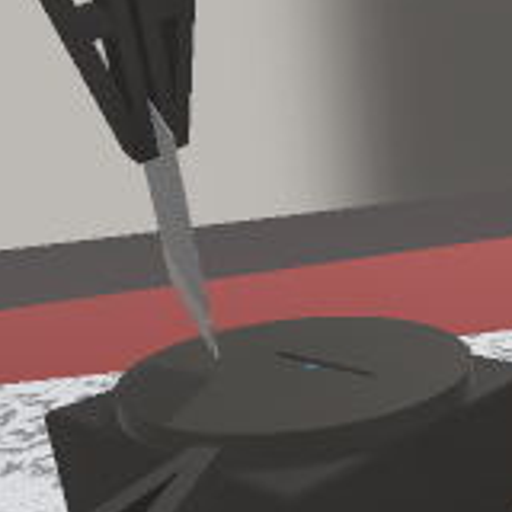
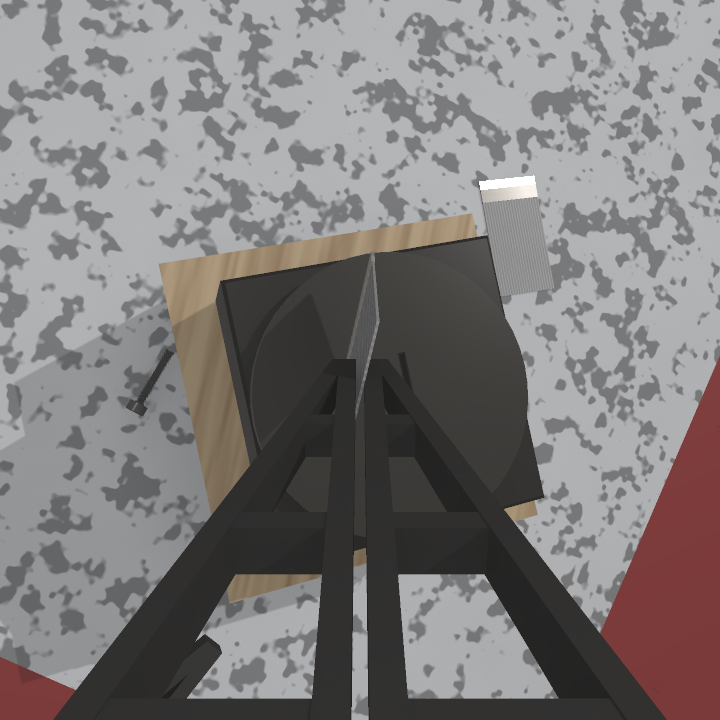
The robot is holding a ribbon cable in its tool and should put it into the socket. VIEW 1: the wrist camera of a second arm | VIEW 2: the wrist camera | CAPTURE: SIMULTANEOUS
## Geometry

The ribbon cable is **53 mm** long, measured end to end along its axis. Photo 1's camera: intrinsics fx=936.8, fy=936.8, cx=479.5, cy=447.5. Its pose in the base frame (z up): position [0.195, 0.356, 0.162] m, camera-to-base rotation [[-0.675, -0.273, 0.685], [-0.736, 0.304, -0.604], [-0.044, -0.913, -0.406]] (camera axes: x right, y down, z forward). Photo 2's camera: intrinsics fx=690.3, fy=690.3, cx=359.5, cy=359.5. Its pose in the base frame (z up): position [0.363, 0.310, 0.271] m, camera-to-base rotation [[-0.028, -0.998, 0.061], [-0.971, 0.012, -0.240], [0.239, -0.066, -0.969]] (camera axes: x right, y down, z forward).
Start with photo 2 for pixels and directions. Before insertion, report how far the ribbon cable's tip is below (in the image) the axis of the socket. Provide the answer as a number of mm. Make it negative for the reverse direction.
-27.9

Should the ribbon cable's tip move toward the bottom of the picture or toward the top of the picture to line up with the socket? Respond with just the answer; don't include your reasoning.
Down

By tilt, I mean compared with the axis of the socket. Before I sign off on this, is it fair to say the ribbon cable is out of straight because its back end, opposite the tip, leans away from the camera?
No

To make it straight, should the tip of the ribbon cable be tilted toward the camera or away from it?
The tip should be tilted 19.7° toward the camera.

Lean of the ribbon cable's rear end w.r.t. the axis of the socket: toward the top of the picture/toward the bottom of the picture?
Down

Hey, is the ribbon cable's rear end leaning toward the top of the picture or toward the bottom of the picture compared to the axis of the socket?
Down

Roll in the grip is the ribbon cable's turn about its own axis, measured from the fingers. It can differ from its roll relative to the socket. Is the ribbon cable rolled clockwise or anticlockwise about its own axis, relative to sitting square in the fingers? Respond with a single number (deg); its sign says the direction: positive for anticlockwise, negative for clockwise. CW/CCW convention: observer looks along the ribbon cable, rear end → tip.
-12.5

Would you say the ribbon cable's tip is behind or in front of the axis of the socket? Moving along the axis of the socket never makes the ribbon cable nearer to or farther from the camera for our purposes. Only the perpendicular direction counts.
In front

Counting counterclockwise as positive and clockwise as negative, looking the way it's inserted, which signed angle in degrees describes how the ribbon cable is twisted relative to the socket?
-21.8°

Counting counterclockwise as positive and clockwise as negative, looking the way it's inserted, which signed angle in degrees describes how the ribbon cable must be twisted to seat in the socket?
21.8°

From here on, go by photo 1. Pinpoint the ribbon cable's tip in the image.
[193, 316]

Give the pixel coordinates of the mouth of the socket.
[323, 363]

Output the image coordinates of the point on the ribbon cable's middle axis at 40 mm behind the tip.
[158, 159]

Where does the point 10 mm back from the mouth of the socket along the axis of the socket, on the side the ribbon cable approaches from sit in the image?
[318, 318]

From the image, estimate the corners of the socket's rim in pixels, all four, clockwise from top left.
[275, 354], [280, 352], [375, 373], [370, 375]

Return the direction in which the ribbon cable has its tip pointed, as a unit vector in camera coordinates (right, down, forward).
[-0.08, 0.62, 0.78]

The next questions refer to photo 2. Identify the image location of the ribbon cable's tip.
[359, 306]

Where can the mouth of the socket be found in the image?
[412, 406]

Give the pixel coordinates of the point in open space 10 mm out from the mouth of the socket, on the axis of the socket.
[425, 407]

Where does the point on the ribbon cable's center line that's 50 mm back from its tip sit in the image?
[359, 388]

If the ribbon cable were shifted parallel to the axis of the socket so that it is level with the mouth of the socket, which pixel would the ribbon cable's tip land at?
[351, 312]

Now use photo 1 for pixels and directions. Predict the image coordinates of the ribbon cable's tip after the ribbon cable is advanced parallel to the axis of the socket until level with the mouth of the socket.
[200, 357]
